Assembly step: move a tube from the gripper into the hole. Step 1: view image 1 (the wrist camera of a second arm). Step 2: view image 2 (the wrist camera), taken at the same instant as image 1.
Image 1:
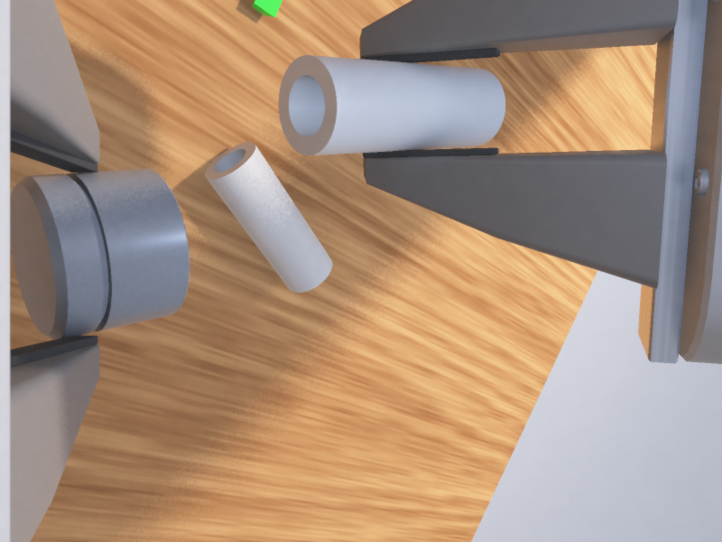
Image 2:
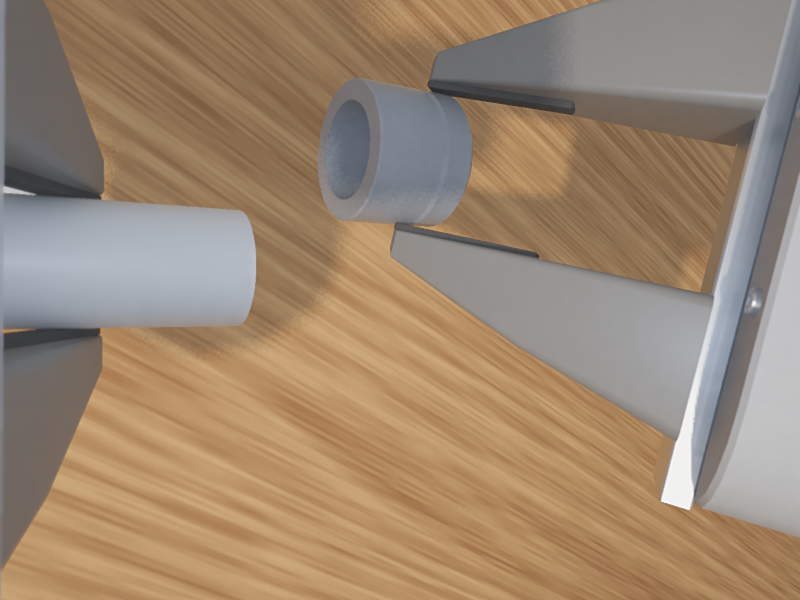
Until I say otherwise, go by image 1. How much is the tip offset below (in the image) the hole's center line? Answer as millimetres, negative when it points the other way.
-26.0

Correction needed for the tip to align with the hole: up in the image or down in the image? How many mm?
26.0 mm down

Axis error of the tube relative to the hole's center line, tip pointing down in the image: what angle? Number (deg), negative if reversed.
0

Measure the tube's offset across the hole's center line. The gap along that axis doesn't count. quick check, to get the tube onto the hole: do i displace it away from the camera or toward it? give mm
away from the camera, 16.9 mm

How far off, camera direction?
16.9 mm too close to the camera.
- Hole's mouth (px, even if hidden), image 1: [156, 242]
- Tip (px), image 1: [306, 106]
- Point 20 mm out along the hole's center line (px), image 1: [239, 231]
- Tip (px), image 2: [236, 268]
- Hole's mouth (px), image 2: [346, 150]
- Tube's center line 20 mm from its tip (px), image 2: [116, 264]
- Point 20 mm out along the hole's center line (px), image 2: [258, 138]
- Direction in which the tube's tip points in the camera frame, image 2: [0.85, 0.00, 0.52]
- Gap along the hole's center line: 29.2 mm
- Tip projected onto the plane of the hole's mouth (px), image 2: [379, 272]
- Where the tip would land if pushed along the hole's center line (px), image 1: [176, 105]

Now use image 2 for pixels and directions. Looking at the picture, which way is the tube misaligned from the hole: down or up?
Down

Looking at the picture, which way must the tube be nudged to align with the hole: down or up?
Up
